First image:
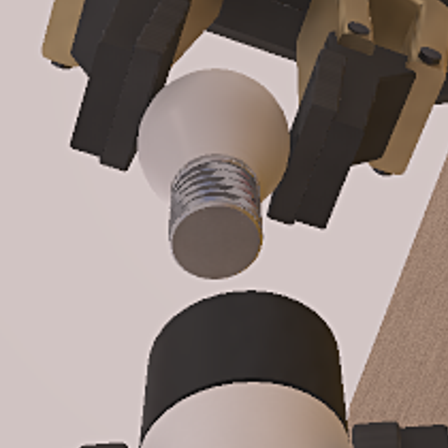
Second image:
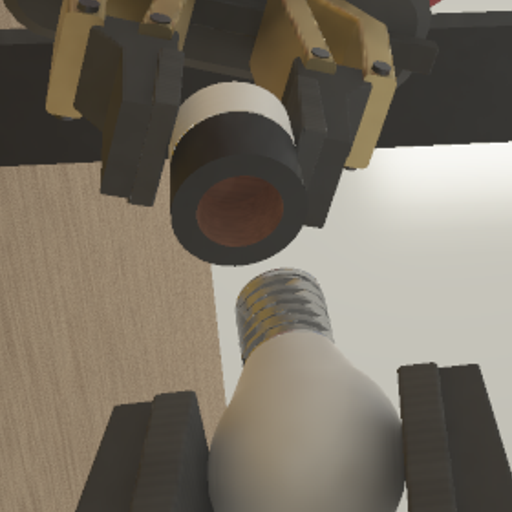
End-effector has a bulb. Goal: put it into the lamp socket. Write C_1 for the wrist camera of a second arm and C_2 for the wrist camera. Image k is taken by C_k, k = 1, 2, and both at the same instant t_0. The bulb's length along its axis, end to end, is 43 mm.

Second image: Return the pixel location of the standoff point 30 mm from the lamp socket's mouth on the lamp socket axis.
(255, 328)
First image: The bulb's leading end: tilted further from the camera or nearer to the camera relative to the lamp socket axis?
nearer
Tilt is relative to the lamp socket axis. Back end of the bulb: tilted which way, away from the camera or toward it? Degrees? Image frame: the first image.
Away from the camera, 3°
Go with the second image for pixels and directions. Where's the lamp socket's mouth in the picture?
(240, 211)
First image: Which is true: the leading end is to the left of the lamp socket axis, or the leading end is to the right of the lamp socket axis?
left
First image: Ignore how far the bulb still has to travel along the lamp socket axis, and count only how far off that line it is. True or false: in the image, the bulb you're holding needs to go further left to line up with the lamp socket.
False
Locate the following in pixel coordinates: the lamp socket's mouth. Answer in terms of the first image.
(244, 366)
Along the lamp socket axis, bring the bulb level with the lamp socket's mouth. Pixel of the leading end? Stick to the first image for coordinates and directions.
(212, 361)
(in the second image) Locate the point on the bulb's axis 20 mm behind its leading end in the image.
(297, 401)
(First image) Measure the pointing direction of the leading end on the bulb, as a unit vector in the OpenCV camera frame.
[0.16, 0.40, -0.90]
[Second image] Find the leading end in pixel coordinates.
(279, 299)
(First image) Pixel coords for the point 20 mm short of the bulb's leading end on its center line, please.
(215, 173)
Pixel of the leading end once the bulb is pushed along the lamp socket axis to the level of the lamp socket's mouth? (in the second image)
(264, 207)
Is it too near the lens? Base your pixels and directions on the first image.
Yes
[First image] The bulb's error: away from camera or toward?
Toward the camera.
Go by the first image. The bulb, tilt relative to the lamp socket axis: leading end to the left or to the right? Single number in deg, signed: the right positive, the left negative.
1
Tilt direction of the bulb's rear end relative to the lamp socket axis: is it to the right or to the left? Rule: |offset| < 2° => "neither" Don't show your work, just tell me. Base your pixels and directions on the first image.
neither
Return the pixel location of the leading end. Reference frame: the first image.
(216, 243)
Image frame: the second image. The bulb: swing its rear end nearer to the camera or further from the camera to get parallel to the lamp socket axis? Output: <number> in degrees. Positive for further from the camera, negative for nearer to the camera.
-3
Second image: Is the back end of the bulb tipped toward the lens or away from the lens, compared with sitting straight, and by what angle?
Away from the lens, 3°
